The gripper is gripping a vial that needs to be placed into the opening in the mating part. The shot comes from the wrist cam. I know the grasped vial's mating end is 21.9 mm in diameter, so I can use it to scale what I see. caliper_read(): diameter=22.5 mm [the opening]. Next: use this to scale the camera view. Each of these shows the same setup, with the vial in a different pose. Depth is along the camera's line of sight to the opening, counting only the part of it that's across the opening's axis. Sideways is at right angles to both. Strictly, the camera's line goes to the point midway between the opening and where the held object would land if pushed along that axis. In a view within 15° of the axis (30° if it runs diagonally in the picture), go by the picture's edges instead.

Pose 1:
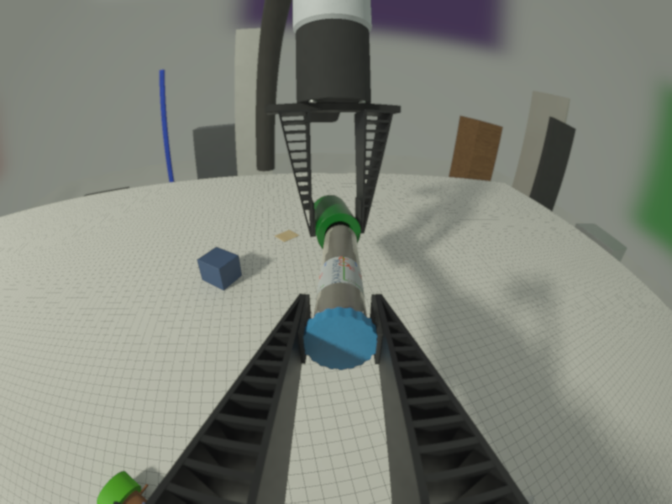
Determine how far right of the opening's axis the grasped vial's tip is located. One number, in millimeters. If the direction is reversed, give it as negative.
-0.6
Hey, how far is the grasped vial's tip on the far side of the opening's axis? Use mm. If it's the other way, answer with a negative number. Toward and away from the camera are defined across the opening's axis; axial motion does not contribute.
-4.3
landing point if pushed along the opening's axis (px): [336, 230]
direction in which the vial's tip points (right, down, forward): [0.02, -0.40, 0.91]
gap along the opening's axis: 17.7 mm

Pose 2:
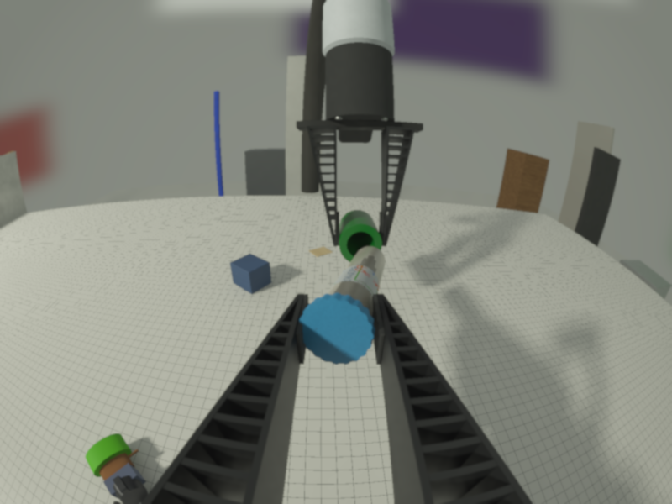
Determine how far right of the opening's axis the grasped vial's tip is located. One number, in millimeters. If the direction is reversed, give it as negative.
+4.2
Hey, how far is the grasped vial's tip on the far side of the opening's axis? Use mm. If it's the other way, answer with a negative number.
+4.0
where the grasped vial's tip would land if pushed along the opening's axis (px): [366, 248]
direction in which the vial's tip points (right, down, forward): [0.24, -0.22, 0.95]
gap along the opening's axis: 26.0 mm

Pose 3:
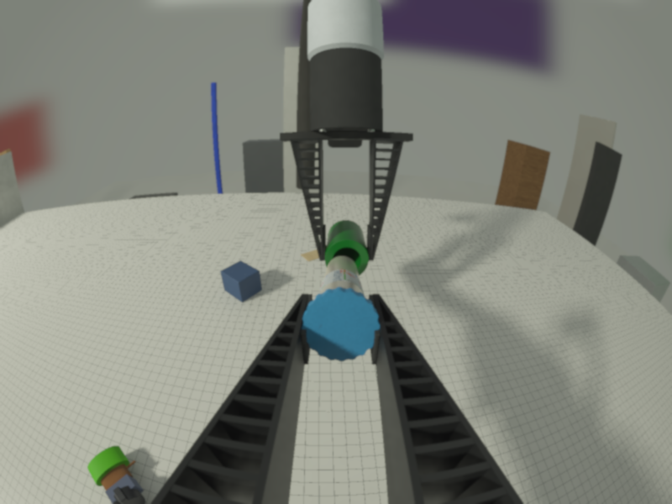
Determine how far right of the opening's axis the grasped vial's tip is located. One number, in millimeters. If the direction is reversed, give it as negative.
-3.9
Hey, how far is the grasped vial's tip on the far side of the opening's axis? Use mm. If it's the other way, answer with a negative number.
-0.4
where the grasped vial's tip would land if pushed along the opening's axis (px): [341, 260]
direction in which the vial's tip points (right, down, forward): [0.03, -0.13, 0.99]
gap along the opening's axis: 18.3 mm

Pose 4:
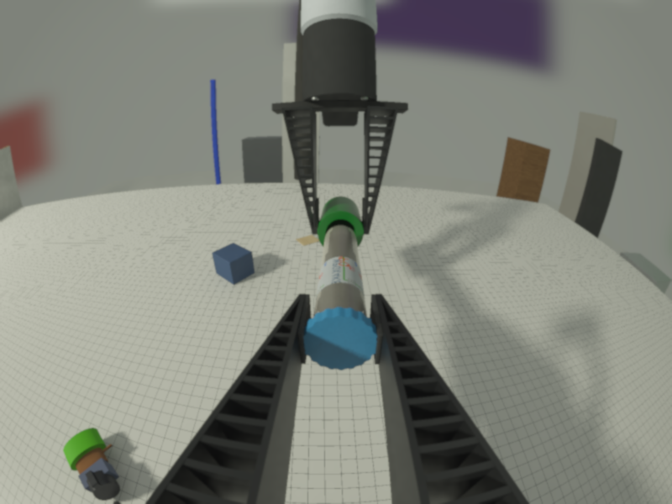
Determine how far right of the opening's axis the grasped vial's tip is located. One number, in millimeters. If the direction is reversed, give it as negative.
0.0
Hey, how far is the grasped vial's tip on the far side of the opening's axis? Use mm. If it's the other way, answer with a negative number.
0.0
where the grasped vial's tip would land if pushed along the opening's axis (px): [340, 233]
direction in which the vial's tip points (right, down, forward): [0.02, -0.40, 0.91]
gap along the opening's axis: 13.3 mm

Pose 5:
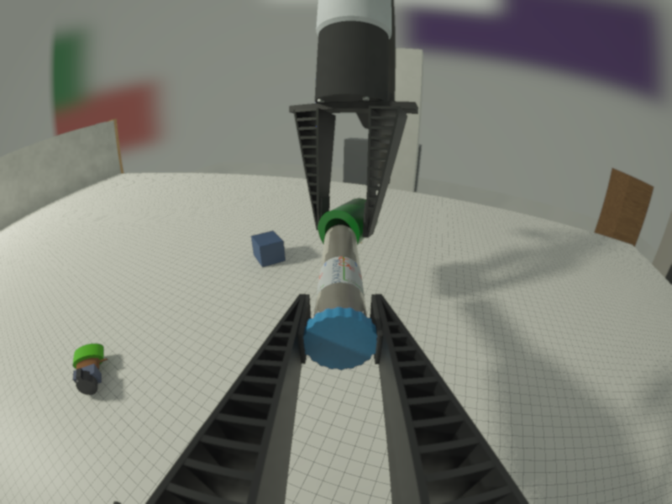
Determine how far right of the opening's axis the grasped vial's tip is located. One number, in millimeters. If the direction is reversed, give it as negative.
+7.8
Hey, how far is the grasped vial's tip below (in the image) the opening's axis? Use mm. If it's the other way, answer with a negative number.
+0.2
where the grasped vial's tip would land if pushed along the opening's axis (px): [347, 234]
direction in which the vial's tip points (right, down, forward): [0.02, -0.40, 0.91]
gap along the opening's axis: 14.0 mm

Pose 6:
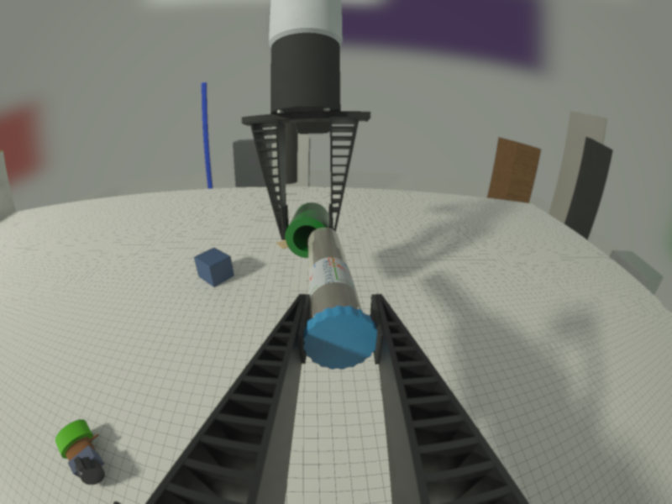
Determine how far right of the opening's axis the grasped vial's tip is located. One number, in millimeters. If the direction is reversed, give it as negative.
+12.9
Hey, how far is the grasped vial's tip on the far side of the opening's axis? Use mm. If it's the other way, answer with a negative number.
-8.4
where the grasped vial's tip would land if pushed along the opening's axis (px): [324, 231]
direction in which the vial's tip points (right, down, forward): [-0.09, -0.39, 0.92]
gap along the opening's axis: 22.5 mm

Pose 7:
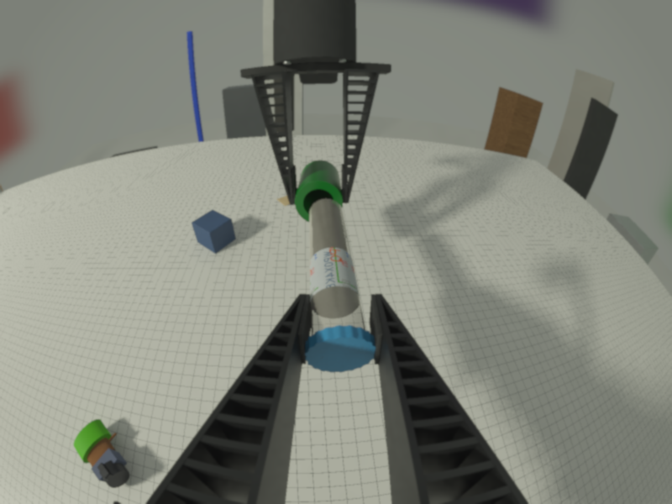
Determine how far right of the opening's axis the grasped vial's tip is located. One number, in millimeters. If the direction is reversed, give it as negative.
+5.1
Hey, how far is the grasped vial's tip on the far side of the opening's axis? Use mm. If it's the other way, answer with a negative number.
-1.0
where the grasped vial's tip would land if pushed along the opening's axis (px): [325, 202]
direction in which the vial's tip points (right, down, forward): [-0.07, -0.63, 0.78]
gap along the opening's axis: 16.2 mm

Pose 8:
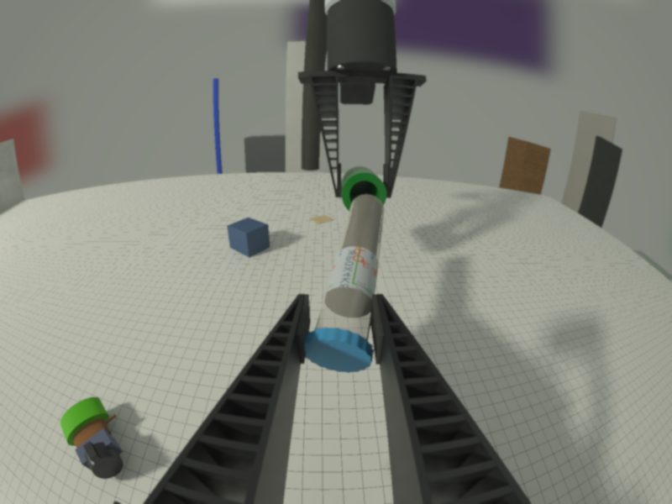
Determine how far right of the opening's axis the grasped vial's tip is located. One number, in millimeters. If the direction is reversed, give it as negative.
-0.2
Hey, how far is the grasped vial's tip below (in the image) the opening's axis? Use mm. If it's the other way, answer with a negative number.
+2.8
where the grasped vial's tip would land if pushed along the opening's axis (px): [363, 198]
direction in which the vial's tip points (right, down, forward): [0.20, -0.66, 0.73]
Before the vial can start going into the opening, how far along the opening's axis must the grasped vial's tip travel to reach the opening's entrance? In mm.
Hard to tell when looking along the axis: probably 17 to 39 mm. A look from the side would help.
